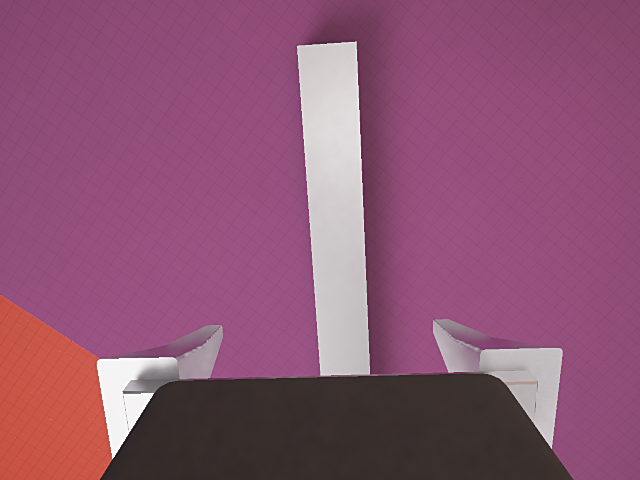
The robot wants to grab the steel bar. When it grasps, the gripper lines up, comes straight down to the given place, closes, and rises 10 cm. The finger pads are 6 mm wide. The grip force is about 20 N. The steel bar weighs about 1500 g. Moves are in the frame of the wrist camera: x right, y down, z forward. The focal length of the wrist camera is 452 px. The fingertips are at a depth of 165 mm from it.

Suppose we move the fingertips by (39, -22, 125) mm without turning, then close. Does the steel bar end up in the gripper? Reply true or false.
false

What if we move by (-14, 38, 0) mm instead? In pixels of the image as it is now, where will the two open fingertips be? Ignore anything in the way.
(183, 433) and (394, 429)

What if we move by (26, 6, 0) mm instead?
(293, 347) and (504, 342)

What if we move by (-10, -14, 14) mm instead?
(205, 290) and (399, 284)

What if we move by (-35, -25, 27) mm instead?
(155, 259) and (335, 254)

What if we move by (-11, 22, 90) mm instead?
(237, 337) and (373, 333)

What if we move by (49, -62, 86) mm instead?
(344, 189) and (483, 185)

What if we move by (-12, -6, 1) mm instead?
(190, 314) and (399, 308)

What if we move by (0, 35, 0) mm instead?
(222, 426) and (433, 421)
